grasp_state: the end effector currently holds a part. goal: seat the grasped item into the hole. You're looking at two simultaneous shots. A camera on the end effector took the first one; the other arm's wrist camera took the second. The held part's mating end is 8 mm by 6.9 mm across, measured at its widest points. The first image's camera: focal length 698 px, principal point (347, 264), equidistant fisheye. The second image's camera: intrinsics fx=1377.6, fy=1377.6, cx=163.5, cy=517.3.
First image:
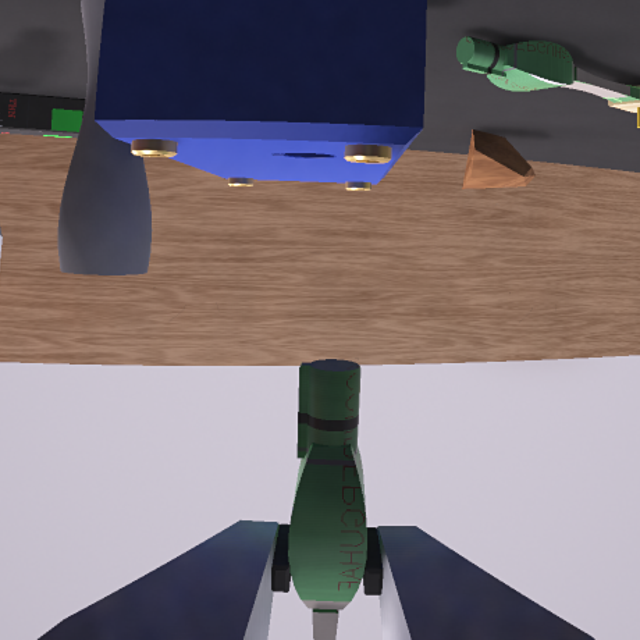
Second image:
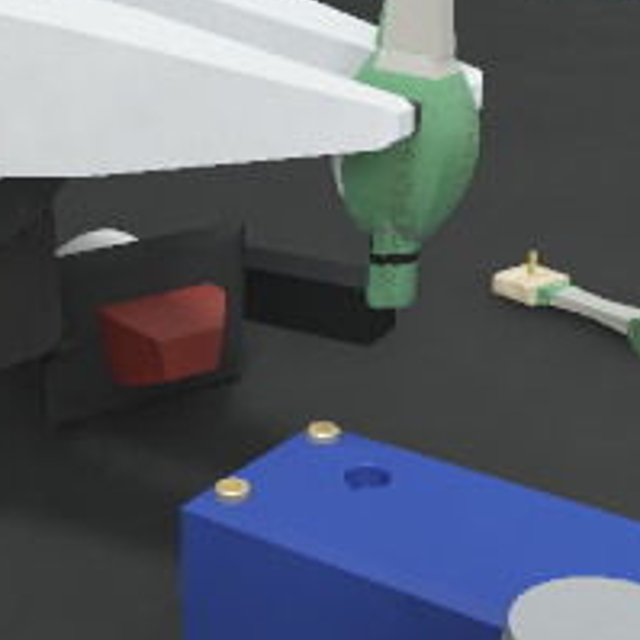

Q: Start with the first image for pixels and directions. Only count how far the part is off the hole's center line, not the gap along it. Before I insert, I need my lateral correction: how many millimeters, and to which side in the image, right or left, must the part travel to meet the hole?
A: 4.3 mm, left
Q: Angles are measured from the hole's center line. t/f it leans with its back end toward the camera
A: false
